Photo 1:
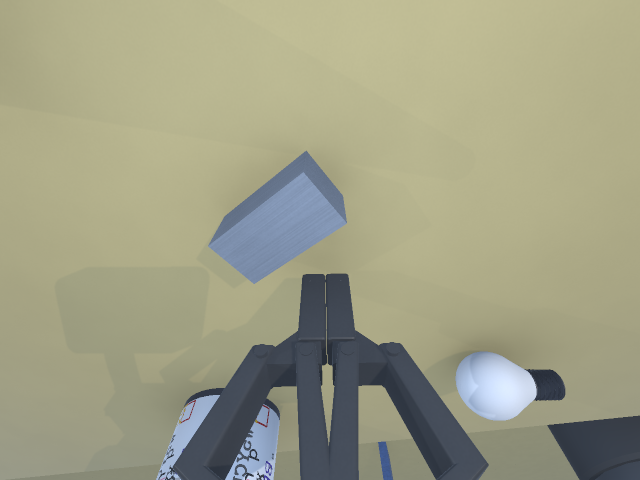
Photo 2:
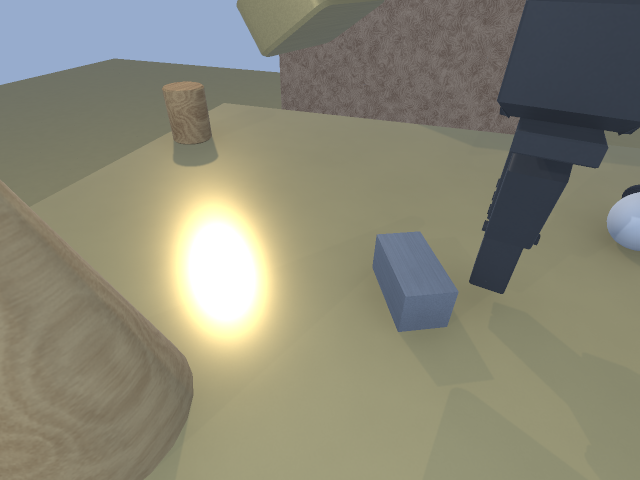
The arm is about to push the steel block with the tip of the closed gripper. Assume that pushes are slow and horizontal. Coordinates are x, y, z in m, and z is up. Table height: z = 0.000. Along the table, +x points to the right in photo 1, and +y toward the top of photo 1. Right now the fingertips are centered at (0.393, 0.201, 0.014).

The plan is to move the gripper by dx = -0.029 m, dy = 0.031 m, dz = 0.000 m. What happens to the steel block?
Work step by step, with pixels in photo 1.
The push goes from (325, 286) to (255, 230).
In photo 1, it goes mostly left.
The center of mass is at (279, 219).
The push's line passes below the center of mass.
Pushing left, below the center of mass, turns it clockwise.
Answer: It slides, and turns clockwise by about 40° (seen from above).

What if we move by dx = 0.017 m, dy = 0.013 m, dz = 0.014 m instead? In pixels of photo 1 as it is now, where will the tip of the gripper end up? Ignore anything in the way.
(367, 286)
